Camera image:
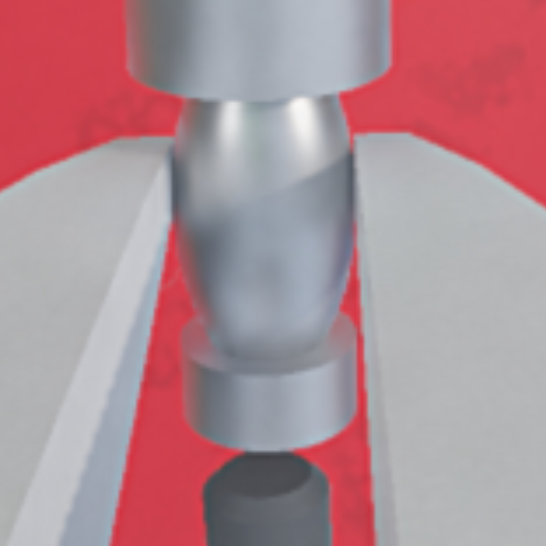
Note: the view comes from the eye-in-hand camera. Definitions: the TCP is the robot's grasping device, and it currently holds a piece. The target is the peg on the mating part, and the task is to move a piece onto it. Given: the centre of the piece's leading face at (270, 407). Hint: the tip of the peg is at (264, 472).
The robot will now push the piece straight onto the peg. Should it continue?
Not yet. Shift the piece 1 mm to the left and 4 mm toward the viewer. Then slide it straight on.
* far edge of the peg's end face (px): (263, 448)
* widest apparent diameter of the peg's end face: 94 px
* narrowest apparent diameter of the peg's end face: 49 px
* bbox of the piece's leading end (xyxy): [183, 366, 356, 453]
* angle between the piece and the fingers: 90°
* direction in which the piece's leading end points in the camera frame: [0.01, 0.94, 0.35]
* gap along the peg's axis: 6 mm
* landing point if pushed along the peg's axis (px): (273, 455)
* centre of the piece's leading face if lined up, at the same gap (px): (261, 423)
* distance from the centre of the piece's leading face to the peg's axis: 4 mm
